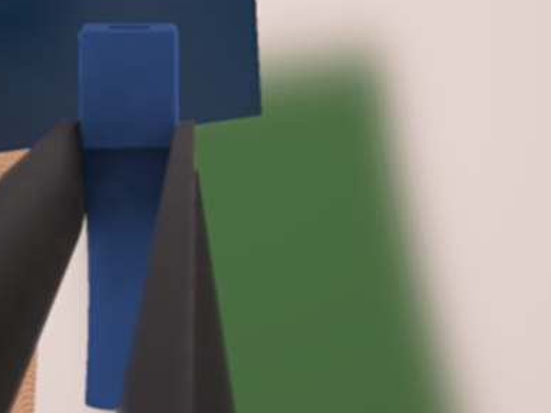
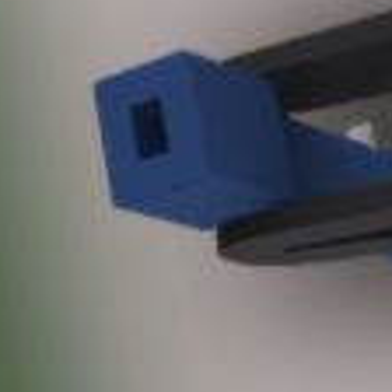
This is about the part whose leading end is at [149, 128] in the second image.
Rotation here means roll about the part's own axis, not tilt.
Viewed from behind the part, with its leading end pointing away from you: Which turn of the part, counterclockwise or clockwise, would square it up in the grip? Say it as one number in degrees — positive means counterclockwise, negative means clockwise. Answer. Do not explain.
4
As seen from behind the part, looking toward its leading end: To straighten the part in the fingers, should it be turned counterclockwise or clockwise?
counterclockwise
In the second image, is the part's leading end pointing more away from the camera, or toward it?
toward
